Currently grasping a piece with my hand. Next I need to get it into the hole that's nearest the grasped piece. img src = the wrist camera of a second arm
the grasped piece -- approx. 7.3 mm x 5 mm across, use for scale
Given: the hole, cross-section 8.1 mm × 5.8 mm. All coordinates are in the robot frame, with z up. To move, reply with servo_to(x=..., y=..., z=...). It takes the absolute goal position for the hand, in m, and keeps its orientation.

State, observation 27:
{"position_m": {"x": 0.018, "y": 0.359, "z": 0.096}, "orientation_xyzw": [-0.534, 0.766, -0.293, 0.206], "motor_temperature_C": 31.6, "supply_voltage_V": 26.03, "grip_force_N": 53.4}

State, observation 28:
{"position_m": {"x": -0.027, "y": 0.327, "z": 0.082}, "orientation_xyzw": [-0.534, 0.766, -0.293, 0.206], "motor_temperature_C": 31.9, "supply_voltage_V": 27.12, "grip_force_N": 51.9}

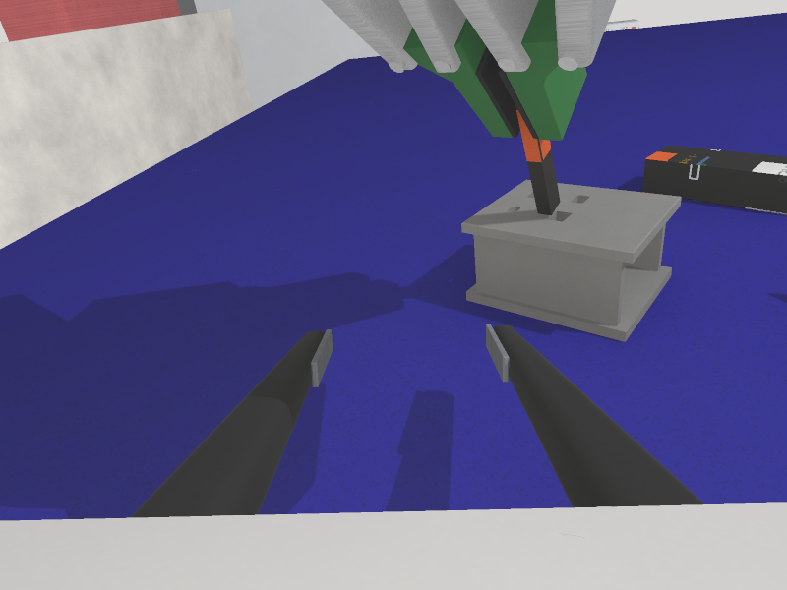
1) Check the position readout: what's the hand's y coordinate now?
0.327

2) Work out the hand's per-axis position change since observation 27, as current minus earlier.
{"x": -0.045, "y": -0.032, "z": -0.014}
